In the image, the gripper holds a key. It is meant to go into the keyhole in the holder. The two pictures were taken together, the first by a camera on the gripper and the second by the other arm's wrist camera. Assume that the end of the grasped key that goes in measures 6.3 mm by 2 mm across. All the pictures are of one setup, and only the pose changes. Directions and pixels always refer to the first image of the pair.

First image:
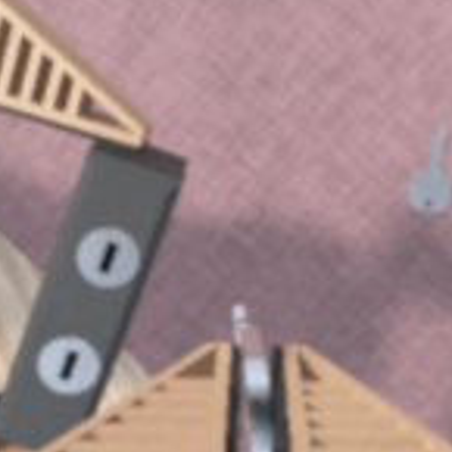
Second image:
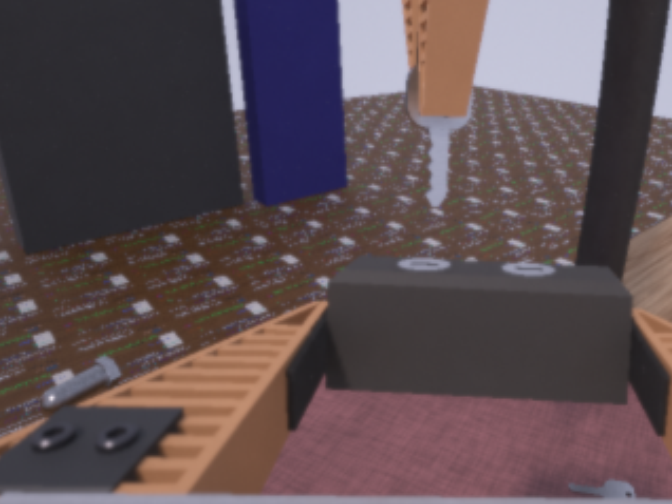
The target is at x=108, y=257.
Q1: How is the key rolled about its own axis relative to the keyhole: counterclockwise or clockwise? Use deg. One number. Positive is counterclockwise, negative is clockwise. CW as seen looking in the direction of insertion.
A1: 25

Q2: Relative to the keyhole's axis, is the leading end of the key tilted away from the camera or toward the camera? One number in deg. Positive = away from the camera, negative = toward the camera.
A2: -1

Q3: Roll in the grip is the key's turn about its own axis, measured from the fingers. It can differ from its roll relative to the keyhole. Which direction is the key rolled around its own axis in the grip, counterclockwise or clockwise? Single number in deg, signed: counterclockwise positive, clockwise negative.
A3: 6
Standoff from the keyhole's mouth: 11 mm

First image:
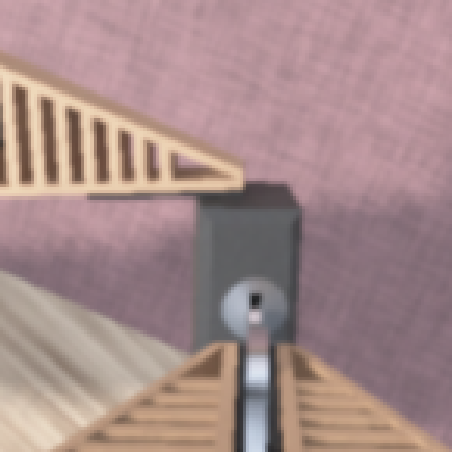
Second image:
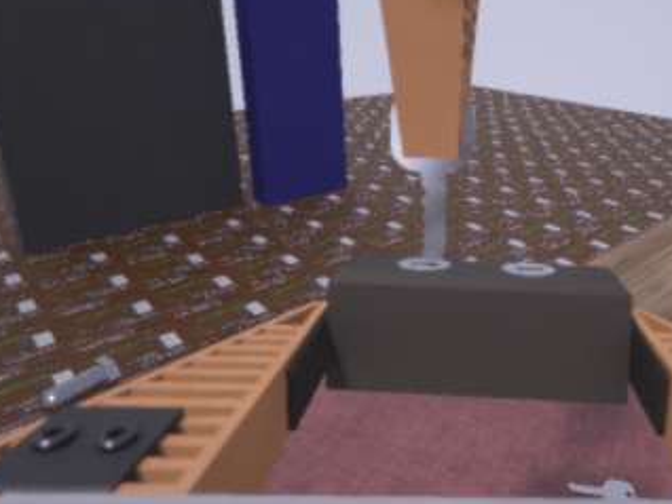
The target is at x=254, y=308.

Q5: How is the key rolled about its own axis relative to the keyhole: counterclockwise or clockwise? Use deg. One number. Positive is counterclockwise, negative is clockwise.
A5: 0

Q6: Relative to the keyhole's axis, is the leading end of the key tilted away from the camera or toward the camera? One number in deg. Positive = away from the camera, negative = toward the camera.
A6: 2

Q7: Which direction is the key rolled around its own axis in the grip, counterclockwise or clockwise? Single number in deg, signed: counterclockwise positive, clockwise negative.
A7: 0
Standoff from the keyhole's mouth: 0 mm

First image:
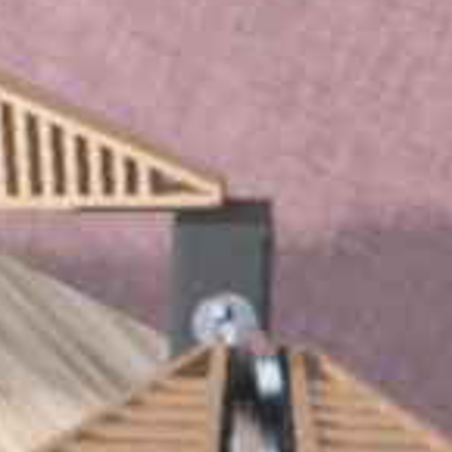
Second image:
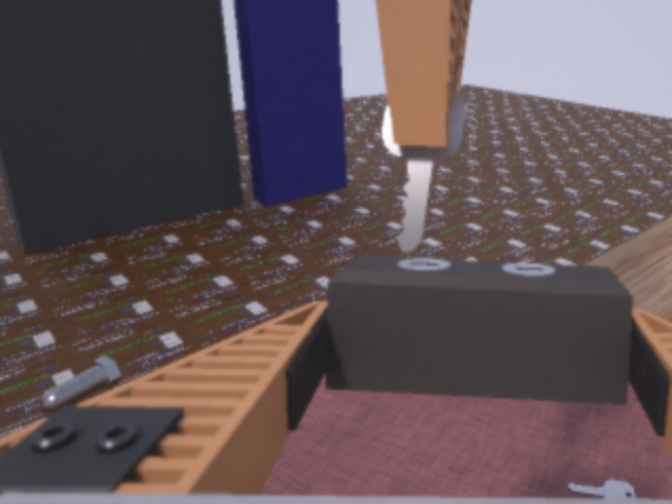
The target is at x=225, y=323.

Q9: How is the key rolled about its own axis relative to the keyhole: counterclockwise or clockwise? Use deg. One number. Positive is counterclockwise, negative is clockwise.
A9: 0

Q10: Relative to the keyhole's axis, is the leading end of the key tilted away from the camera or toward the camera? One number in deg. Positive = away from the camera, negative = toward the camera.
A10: -3

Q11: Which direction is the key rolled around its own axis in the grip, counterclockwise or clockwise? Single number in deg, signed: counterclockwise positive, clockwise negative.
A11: -1
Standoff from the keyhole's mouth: 3 mm

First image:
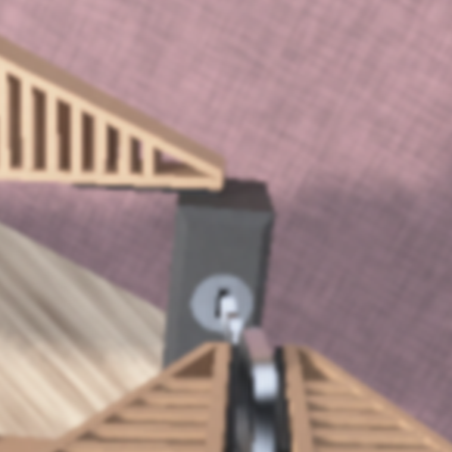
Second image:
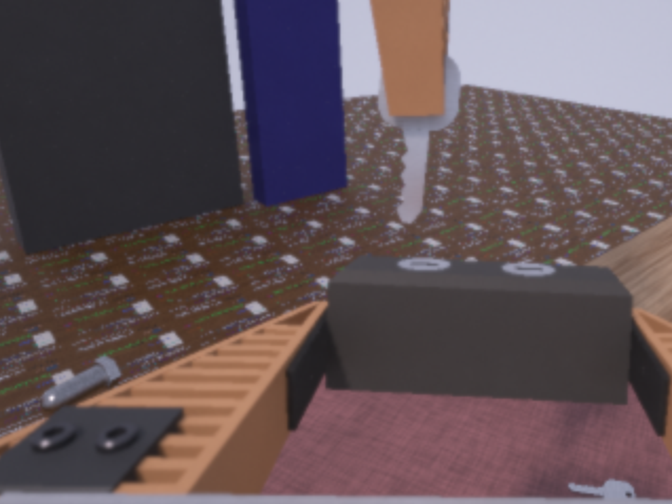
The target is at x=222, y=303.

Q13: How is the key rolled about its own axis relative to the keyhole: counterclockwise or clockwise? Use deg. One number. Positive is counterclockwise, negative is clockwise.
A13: 4

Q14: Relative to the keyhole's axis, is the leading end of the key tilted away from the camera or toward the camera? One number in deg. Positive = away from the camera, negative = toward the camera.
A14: -4

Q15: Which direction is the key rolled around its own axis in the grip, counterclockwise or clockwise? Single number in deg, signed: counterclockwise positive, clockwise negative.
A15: -1
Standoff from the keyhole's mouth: 10 mm
